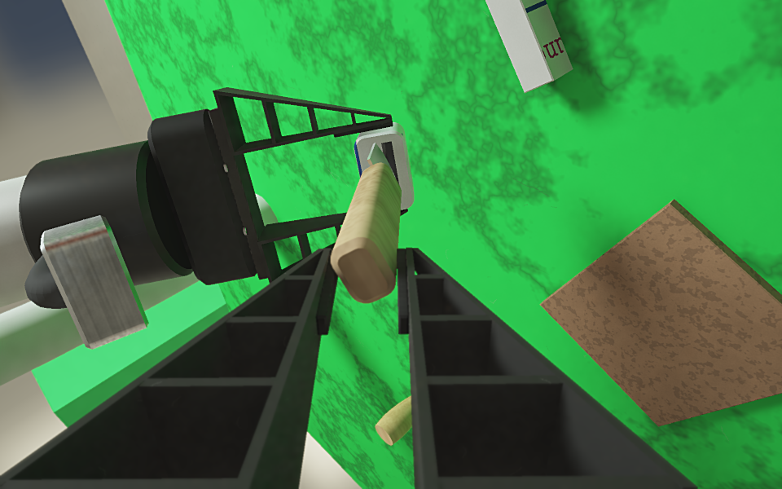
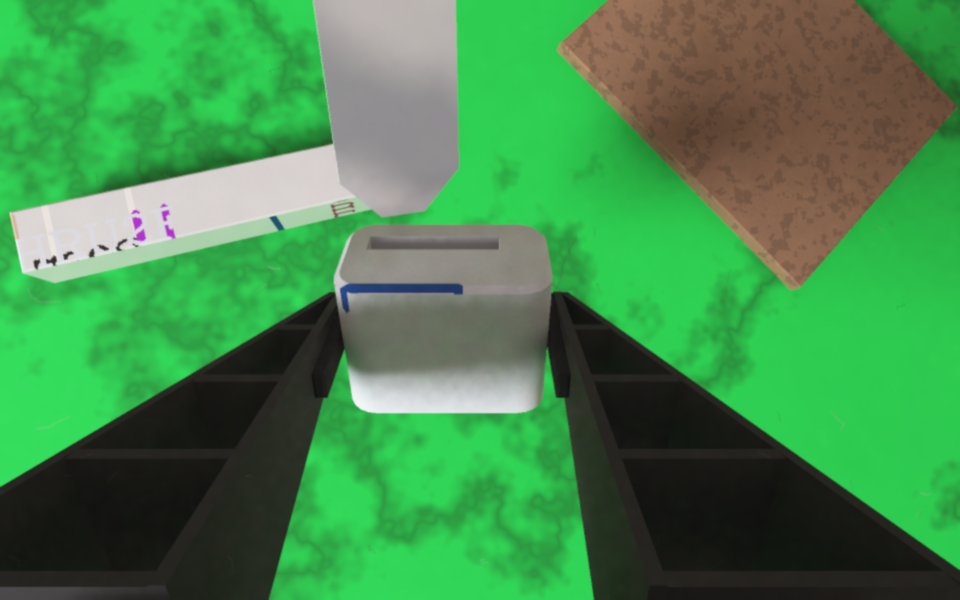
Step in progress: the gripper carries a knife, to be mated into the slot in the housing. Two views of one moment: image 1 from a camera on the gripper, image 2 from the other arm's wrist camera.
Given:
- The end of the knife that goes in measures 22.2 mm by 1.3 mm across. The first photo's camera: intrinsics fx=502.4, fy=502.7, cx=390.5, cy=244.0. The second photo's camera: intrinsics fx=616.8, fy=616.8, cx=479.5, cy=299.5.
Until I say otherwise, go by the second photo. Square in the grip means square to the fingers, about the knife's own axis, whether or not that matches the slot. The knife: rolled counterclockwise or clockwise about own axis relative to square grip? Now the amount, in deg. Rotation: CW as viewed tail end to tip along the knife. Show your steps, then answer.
Across its tip, its midline runs from [381, 216] to [424, 210]
Square in the fingers, that would run from [382, 211] to [424, 215]
So it's rolled about 28° counterclockwise
Answer: Counterclockwise, 28 degrees
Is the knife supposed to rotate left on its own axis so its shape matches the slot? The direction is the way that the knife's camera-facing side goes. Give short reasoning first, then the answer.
Across its tip, its midline runs from [381, 216] to [424, 210]
Matched to the slot, that would run from [381, 213] to [424, 213]
So it's rolled about 18° right
Answer: Yes
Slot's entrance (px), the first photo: [391, 168]
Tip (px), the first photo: [386, 160]
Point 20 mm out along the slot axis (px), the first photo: [390, 177]
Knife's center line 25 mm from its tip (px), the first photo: [384, 172]
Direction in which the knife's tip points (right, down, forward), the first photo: [0.04, -0.37, 0.93]
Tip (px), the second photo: [403, 213]
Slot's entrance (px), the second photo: [433, 243]
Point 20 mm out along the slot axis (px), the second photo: [429, 146]
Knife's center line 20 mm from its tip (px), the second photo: [394, 109]
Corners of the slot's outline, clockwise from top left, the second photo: [370, 236], [499, 236], [499, 249], [366, 249]
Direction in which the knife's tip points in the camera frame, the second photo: [0.00, 0.81, 0.58]
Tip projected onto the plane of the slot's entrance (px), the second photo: [405, 245]
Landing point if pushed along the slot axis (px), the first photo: [387, 157]
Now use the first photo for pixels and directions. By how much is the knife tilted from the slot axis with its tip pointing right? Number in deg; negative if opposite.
1
